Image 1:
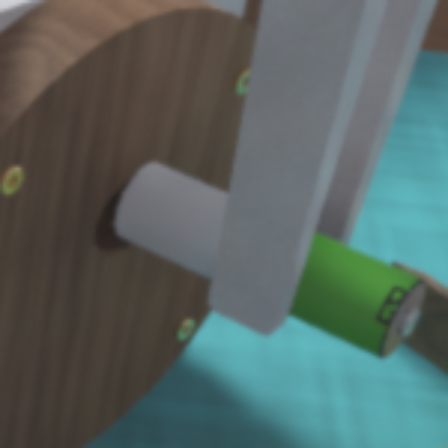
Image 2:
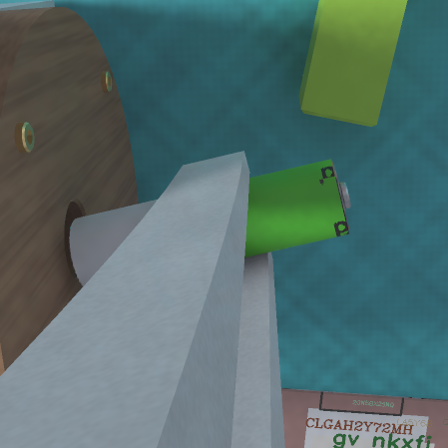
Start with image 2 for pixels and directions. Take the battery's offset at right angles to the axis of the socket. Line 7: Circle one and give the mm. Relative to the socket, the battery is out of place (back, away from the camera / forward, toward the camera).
Forward, toward the camera, 4.7 mm
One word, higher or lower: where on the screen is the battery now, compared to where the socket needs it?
lower
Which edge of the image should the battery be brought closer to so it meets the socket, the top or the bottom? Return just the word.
top
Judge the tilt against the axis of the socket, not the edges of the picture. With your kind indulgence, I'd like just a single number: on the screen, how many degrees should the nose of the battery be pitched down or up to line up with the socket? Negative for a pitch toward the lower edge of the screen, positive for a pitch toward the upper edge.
+9°
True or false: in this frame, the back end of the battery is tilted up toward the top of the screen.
True
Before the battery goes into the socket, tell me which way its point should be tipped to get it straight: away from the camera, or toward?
Toward
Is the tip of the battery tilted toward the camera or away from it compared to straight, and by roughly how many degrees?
Away from the camera, 4°
